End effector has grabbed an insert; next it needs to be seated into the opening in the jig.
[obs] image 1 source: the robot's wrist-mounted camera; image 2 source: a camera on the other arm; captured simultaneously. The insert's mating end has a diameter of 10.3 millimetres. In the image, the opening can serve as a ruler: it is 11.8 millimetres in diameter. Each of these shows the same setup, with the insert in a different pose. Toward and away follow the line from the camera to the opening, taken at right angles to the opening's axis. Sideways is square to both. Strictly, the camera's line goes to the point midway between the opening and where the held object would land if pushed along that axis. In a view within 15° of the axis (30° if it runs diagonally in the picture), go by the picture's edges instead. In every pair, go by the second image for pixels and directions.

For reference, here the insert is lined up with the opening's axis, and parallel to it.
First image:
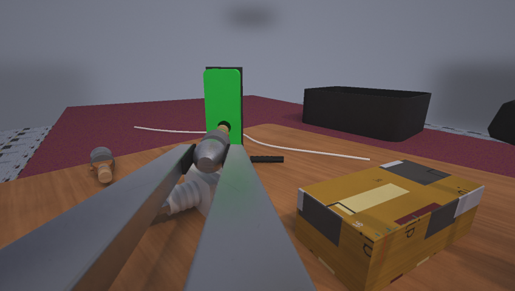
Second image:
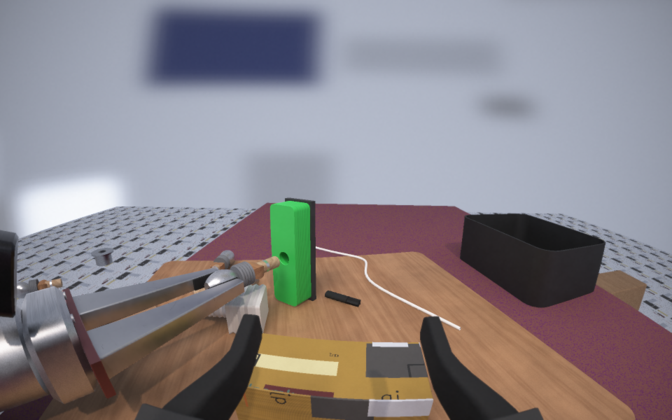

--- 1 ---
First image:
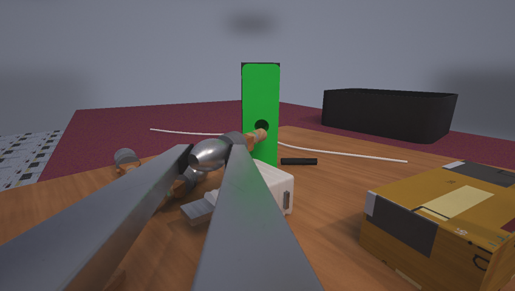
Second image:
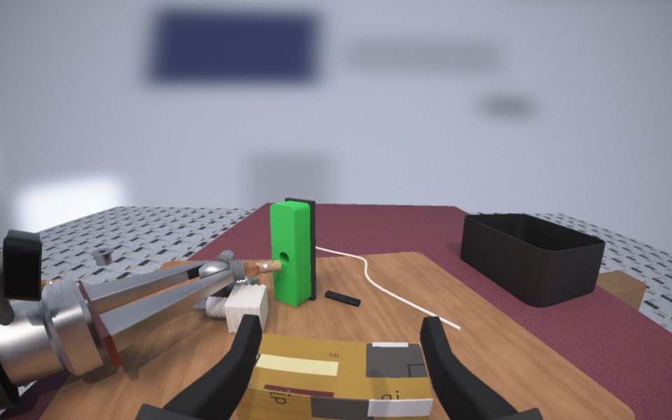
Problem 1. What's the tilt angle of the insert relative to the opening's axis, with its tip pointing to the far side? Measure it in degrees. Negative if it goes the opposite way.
-30

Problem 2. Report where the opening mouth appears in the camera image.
(283, 258)

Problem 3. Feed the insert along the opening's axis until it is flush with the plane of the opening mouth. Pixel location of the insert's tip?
(284, 263)

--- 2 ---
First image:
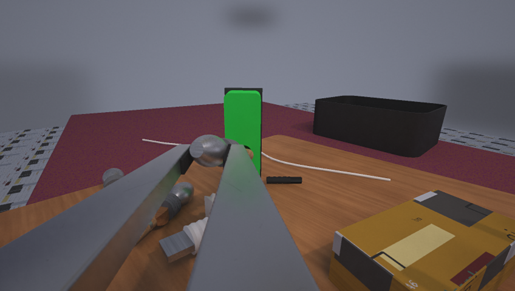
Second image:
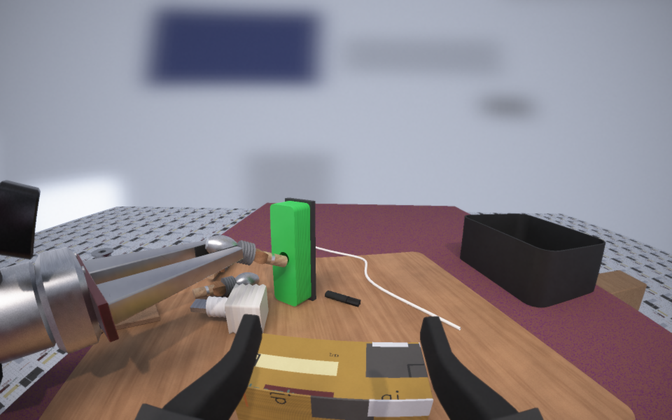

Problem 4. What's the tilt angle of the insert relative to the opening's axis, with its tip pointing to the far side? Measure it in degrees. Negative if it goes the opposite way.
-9

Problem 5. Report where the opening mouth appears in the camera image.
(283, 258)

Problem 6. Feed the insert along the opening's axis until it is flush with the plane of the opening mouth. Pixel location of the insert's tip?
(286, 260)
